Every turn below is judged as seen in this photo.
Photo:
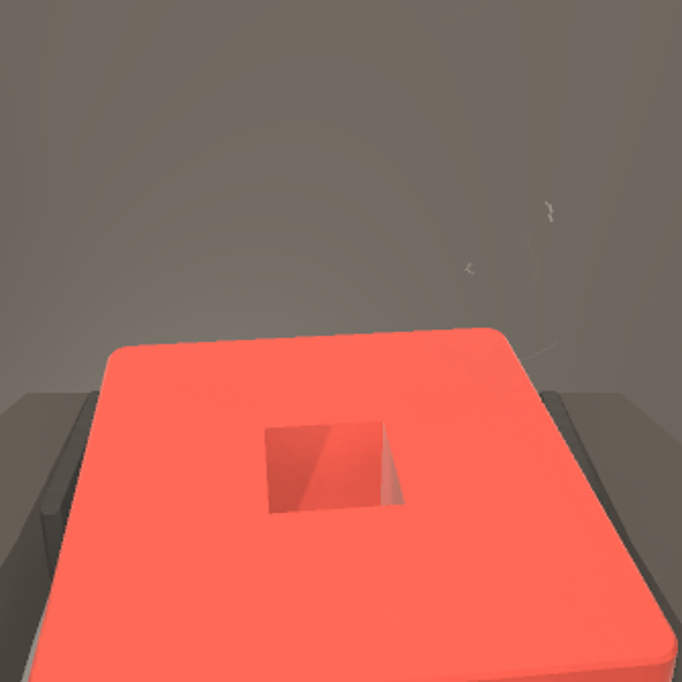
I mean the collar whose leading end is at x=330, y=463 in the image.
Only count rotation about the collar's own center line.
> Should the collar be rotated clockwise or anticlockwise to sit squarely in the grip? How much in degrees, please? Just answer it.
6 degrees clockwise
